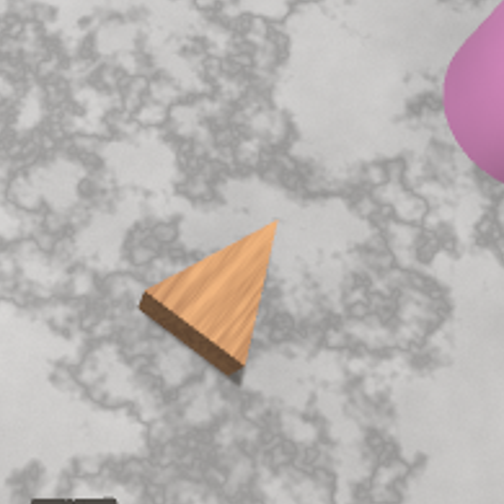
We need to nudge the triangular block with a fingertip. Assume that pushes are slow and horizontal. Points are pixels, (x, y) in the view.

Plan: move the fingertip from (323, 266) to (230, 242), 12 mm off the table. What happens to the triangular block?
It slides, and turns counterclockwise by about 15° (seen from above).
